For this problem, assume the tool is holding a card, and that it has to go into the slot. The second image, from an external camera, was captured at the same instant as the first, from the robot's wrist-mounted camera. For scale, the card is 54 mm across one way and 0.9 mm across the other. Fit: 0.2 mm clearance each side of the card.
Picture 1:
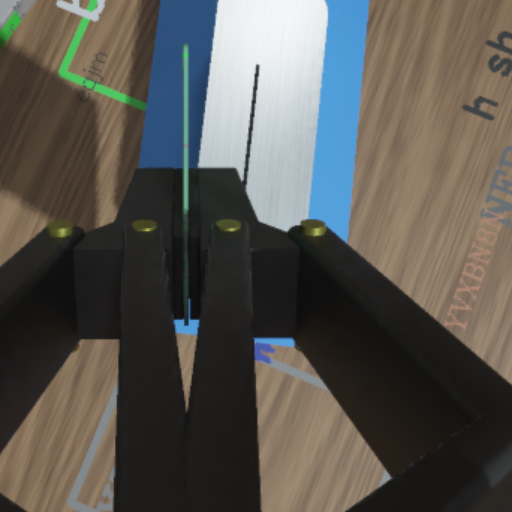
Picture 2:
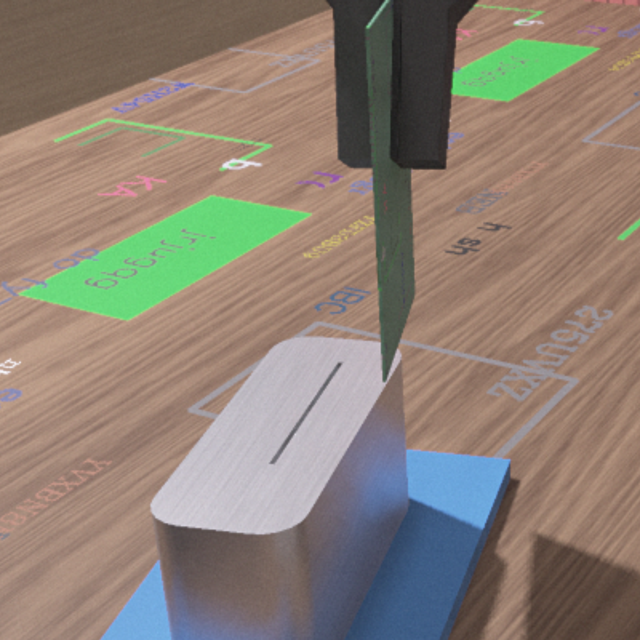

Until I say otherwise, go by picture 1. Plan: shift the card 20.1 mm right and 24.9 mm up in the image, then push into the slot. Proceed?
No. Roll the card 7.1° clockwise, as seen from its back end. Then make that move, and guide it straight in.
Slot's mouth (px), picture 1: x=248, y=144
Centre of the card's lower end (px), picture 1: x=186, y=218
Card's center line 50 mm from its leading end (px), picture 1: x=186, y=201
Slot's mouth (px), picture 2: x=308, y=410
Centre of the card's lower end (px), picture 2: x=400, y=336
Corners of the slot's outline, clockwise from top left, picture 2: x=337, y=363, x=341, y=364, x=275, y=462, x=270, y=461
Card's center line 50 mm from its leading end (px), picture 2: x=392, y=151
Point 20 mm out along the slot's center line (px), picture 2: x=302, y=338
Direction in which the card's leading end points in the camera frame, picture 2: [0.02, 0.88, 0.48]
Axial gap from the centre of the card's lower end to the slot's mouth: 9.2 mm
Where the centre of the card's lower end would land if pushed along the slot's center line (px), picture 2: x=401, y=367
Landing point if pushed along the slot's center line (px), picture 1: x=186, y=221
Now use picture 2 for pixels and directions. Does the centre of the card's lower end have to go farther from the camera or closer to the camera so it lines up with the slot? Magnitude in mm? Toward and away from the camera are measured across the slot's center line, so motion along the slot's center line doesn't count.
Closer, 20.3 mm
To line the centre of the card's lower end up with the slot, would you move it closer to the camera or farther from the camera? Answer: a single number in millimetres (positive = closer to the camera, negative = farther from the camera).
20.3
